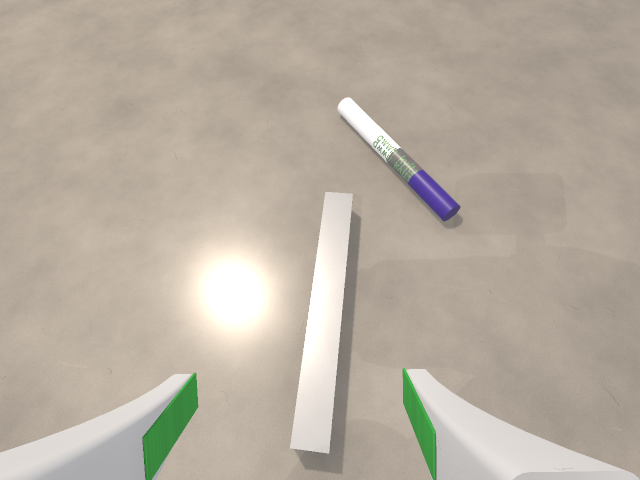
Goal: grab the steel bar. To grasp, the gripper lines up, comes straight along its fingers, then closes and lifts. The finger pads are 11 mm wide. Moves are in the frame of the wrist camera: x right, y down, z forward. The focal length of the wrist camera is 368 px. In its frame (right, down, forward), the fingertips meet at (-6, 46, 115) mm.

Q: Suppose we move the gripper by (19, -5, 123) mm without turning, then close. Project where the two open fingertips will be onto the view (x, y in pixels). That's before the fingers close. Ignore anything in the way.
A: (290, 304) and (389, 302)

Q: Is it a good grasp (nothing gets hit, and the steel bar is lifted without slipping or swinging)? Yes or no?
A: Yes
